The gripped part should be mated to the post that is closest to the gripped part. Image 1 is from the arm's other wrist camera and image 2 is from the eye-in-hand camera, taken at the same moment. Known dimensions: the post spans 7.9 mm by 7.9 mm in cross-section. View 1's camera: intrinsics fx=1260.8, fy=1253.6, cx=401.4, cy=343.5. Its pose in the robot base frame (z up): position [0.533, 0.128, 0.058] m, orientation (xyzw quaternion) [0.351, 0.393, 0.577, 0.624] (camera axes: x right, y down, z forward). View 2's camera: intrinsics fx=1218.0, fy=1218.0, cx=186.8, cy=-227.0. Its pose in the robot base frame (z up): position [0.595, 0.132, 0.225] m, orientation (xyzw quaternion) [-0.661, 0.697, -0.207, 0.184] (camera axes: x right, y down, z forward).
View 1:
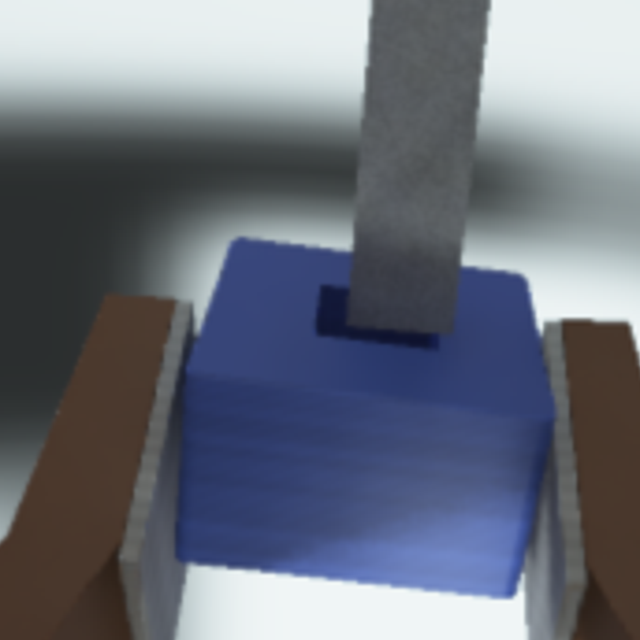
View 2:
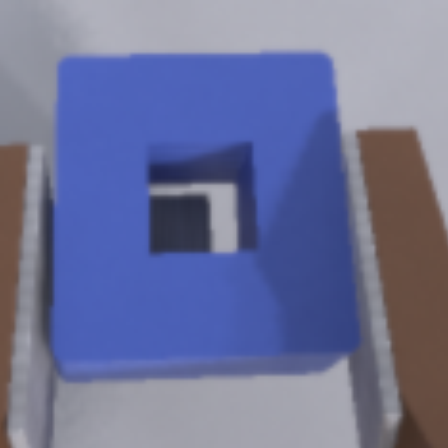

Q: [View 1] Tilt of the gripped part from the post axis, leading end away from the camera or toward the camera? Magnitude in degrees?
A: 0°
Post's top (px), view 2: (172, 235)
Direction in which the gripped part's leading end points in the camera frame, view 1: [0.14, -0.89, -0.44]
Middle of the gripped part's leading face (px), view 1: (377, 316)
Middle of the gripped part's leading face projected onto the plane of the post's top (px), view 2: (189, 235)
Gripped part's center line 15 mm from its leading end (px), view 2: (201, 198)
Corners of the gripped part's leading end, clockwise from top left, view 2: (60, 106), (307, 102), (331, 373), (56, 383)
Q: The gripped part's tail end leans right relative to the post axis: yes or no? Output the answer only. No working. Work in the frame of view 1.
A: No
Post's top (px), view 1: (401, 308)
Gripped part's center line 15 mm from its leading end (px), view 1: (354, 479)
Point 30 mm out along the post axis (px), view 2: (174, 155)
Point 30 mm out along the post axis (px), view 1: (371, 617)
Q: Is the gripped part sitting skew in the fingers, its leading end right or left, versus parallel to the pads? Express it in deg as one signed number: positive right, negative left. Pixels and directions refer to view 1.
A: 5
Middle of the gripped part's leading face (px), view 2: (189, 233)
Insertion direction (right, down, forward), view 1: [0.09, -0.89, -0.44]
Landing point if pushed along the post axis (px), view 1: (378, 306)
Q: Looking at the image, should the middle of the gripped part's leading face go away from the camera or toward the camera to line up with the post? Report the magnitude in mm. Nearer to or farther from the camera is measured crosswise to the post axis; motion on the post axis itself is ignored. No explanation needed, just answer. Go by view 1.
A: Away, 0.1 mm
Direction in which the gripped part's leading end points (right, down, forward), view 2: [-0.07, 0.53, 0.85]
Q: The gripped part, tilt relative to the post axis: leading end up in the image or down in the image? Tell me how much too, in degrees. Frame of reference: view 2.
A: 0°
